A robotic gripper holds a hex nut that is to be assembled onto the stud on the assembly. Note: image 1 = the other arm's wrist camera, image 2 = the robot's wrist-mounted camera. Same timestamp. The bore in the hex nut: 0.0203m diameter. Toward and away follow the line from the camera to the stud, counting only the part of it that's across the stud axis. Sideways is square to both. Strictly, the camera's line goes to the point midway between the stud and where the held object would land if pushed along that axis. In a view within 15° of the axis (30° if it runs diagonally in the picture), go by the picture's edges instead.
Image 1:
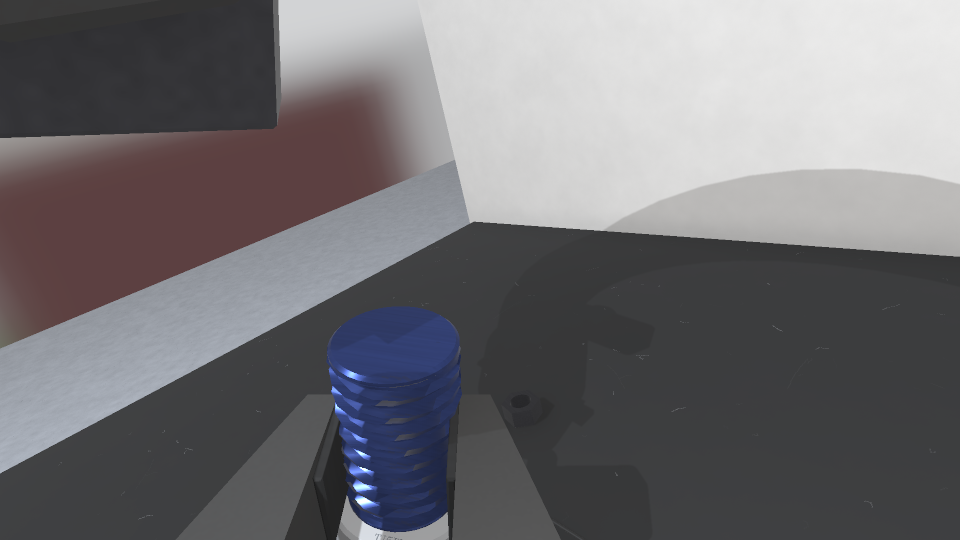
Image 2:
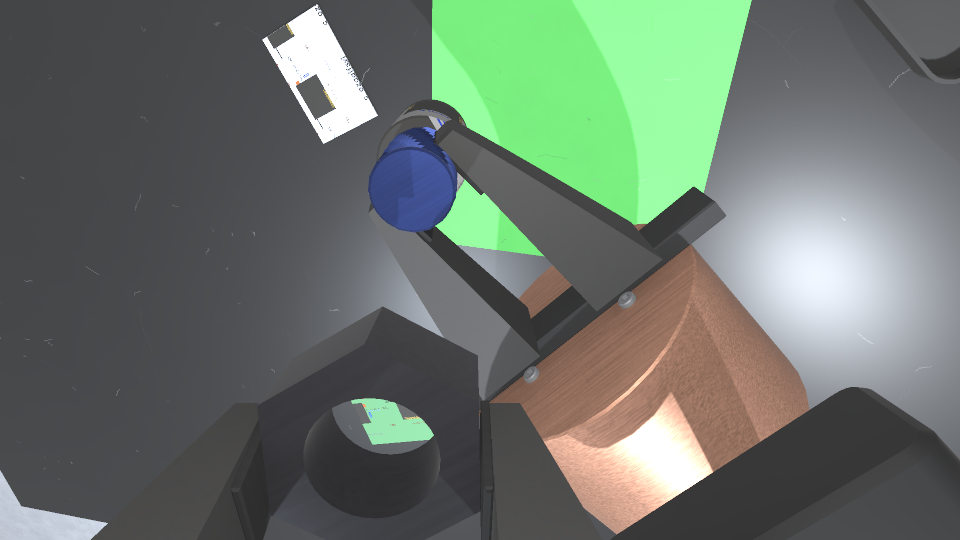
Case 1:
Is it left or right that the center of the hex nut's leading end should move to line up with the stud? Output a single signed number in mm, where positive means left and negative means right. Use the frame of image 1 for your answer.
-27

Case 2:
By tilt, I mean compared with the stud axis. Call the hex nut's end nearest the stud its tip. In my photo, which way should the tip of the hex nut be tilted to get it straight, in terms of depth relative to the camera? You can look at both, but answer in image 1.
Away from the camera

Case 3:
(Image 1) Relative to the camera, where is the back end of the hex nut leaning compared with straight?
Away from the camera

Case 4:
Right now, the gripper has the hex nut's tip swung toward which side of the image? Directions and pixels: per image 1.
Left

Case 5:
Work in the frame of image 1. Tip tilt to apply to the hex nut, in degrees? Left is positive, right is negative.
-7°

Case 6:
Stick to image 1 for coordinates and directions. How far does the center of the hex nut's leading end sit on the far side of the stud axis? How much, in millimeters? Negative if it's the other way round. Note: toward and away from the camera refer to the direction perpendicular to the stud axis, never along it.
-10

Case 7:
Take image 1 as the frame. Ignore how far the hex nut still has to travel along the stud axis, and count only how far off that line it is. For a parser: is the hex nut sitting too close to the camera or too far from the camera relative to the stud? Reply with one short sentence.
It is too close to the camera.
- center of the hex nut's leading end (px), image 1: (74, 100)
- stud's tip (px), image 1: (394, 338)
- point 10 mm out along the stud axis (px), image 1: (389, 278)
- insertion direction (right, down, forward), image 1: [-0.01, 0.88, 0.47]
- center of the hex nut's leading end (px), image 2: (388, 404)
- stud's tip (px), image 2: (411, 191)
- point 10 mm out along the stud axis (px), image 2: (407, 203)
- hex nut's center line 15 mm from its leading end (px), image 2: (374, 452)
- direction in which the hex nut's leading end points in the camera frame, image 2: [-0.02, -0.26, 0.97]
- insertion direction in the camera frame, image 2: [-0.02, -0.38, 0.92]
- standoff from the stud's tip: 37 mm
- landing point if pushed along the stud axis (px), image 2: (409, 309)
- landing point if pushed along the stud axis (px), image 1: (182, 436)
